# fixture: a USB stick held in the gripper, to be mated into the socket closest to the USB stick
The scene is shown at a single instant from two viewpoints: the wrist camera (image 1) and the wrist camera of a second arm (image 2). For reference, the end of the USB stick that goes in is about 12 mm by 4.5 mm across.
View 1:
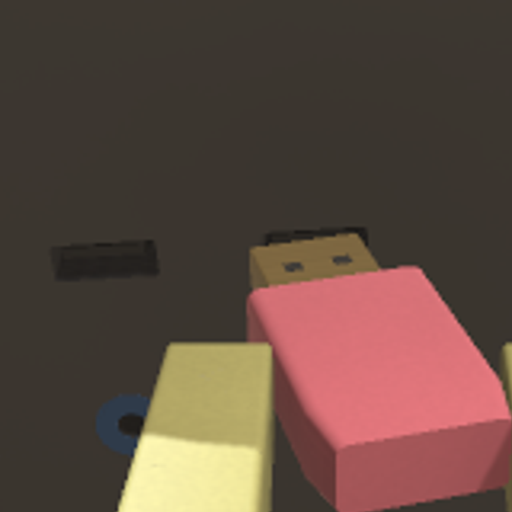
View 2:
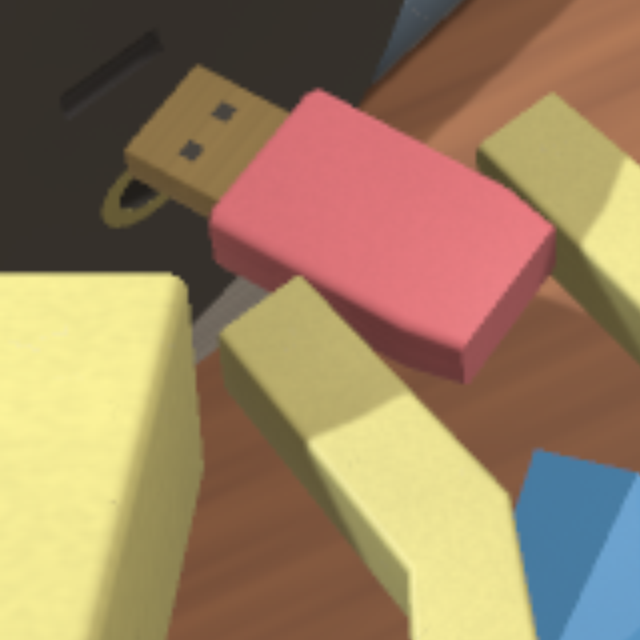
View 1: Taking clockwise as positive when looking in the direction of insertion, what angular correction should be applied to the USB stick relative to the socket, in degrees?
-4°

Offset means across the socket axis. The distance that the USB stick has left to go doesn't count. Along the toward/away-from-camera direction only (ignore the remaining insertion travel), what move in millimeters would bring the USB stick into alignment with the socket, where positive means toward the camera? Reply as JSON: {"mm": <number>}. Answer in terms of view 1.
{"mm": -4.4}

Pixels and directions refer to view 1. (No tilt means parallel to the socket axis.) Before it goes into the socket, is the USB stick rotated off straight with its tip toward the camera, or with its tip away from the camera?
It's rotated with its tip away from the camera.

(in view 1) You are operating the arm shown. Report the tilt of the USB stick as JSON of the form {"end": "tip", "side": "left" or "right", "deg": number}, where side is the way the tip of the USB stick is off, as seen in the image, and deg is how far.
{"end": "tip", "side": "left", "deg": 16}

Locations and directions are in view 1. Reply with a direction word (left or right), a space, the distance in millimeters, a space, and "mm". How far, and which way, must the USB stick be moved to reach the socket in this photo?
right 1.2 mm
